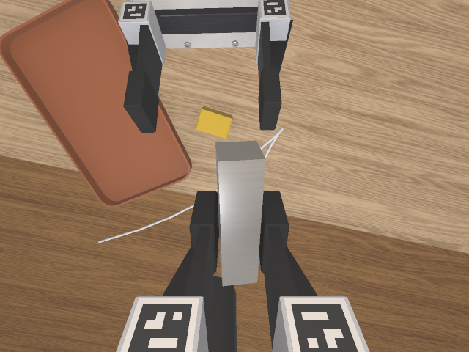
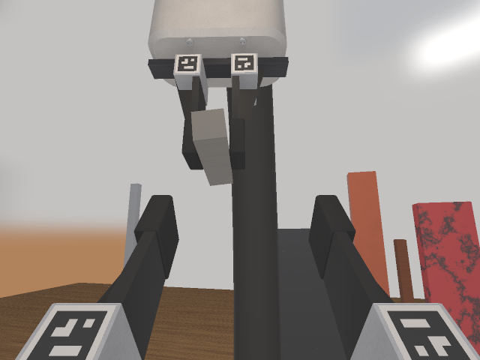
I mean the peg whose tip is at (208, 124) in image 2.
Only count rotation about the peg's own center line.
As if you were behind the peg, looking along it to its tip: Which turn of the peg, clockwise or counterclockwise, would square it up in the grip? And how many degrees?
counterclockwise, 6.9°

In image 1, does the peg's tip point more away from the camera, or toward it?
toward

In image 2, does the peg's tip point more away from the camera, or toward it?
toward

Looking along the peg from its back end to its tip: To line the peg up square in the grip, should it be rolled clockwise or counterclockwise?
counterclockwise
